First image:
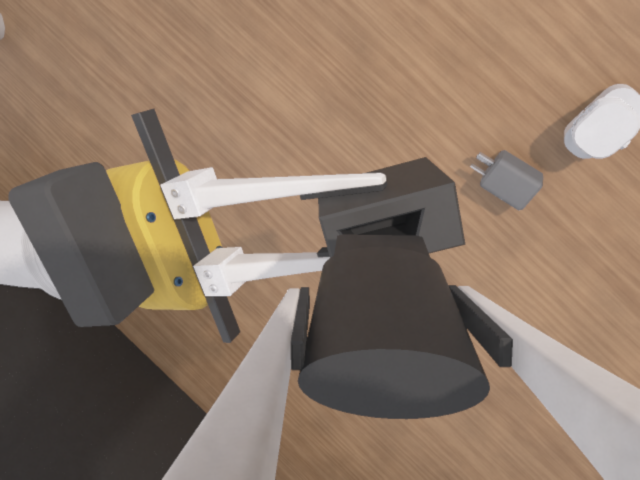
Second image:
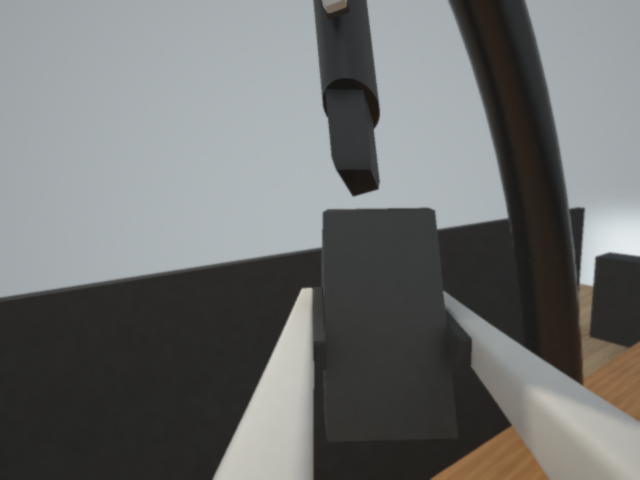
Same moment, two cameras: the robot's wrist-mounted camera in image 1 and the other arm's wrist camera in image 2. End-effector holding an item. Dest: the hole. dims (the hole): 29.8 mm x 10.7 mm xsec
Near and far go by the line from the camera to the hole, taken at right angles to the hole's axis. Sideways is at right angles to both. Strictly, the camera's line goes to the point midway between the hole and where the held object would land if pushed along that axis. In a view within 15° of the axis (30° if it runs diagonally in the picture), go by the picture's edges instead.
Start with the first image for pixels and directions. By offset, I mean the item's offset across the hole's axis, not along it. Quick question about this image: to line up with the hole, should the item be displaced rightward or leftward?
It should be displaced rightward.
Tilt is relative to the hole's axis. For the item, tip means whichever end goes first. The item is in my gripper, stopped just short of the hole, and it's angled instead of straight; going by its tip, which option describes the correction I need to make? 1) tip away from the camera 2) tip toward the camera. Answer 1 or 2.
2
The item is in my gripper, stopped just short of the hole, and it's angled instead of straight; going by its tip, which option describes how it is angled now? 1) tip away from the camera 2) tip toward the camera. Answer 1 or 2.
1
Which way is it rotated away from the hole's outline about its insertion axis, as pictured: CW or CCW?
CW
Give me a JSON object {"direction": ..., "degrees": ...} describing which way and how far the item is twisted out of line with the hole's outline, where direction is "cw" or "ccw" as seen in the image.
{"direction": "cw", "degrees": 14}
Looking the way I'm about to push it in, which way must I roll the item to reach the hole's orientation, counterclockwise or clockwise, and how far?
Counterclockwise, 14°.
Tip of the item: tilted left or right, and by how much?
Right by 4°
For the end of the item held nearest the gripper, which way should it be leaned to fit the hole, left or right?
right
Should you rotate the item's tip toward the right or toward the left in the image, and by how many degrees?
Toward the left, 4°
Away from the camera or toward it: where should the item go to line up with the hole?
Away from it
